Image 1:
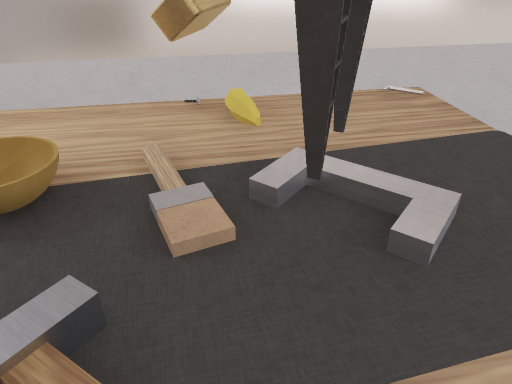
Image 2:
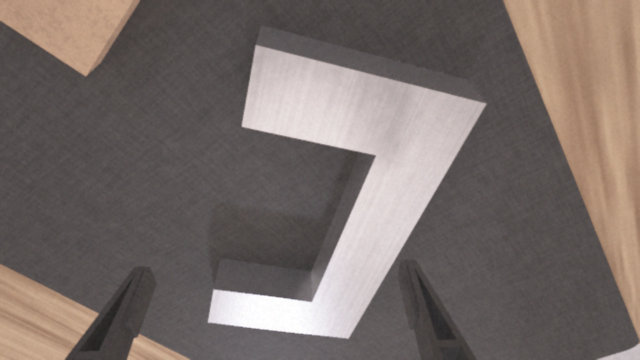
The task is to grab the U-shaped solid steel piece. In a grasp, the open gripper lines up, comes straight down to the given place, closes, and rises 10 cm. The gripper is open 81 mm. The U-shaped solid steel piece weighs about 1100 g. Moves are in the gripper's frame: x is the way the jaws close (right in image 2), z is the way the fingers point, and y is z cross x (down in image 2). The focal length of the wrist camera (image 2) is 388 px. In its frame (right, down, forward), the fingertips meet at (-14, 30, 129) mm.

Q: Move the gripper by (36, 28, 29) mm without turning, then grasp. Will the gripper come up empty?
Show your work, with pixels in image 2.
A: Open fingertips: (275, 260) and (459, 255)
Their height above the table: 24 mm
Way in: clear.
Between the pads: nothing. They close 5 mm short of it.
Answer: Yes.

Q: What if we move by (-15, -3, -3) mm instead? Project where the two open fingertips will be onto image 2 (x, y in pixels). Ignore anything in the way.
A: (101, 276) and (356, 269)

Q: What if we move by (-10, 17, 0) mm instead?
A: (137, 305) and (365, 299)

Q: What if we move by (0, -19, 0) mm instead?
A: (137, 234) and (406, 227)
